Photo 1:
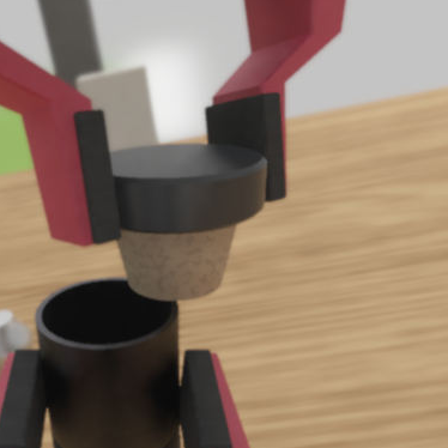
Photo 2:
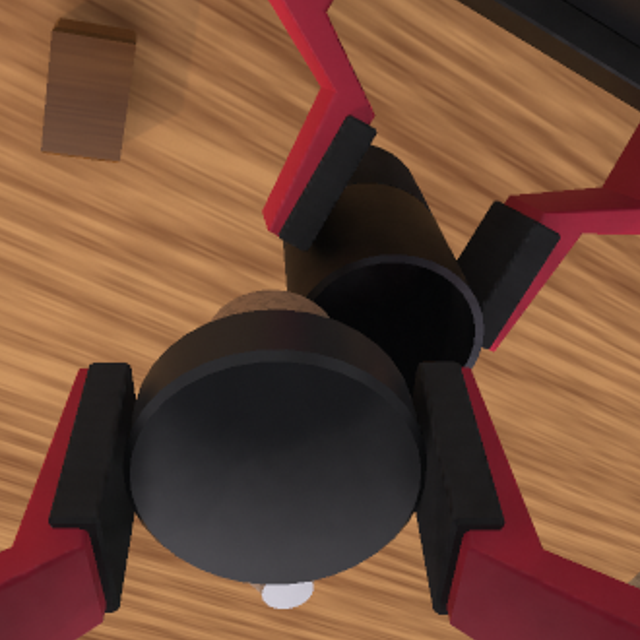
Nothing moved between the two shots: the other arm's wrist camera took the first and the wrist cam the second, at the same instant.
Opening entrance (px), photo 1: (106, 308)
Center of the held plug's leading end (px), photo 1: (174, 278)
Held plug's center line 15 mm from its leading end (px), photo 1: (173, 219)
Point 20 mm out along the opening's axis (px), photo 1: (99, 222)
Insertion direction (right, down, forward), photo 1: [0.06, 0.93, 0.36]
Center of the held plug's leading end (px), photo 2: (270, 348)
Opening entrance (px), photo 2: (387, 339)
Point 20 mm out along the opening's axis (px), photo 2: (410, 421)
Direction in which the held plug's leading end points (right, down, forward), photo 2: [0.00, -0.40, 0.92]
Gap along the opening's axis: 1 mm
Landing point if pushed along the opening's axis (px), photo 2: (270, 343)
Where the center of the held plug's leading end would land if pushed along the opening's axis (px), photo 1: (174, 283)

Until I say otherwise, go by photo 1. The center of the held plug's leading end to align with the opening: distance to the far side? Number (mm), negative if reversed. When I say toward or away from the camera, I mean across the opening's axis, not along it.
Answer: -11

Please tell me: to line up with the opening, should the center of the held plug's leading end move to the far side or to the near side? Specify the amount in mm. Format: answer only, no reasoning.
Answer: 11 mm to the near side

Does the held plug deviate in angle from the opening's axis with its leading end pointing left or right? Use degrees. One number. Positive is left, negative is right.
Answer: 0
